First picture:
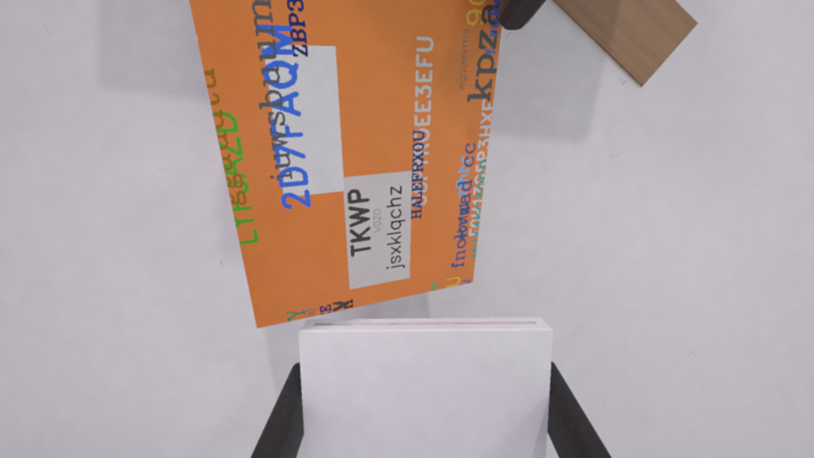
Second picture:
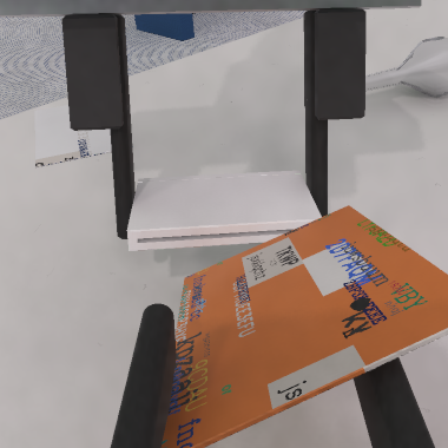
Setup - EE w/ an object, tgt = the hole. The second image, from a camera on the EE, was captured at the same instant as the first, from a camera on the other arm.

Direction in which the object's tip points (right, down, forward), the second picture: [-0.07, 0.00, 1.00]
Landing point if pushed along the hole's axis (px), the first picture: (375, 323)
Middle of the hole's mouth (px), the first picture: (424, 323)

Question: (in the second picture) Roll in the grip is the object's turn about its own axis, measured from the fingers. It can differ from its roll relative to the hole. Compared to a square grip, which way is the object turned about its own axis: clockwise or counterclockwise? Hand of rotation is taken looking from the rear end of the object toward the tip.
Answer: Counterclockwise

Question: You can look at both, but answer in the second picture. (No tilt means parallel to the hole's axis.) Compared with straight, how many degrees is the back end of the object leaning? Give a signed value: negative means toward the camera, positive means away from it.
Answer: -17.0°
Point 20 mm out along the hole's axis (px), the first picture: (424, 243)
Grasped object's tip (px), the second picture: (268, 242)
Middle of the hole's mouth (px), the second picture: (226, 235)
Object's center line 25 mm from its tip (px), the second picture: (278, 266)
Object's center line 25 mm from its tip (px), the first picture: (372, 208)
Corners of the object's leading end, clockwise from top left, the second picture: (188, 275), (344, 206), (345, 209), (190, 278)
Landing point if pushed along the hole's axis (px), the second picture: (265, 233)
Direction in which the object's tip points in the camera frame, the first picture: [-0.02, 0.90, 0.44]
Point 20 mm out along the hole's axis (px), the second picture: (231, 272)

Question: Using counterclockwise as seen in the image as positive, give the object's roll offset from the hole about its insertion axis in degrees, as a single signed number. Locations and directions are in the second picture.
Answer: 20.8

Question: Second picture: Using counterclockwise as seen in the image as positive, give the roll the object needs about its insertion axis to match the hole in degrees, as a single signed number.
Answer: -20.8
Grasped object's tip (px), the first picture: (375, 302)
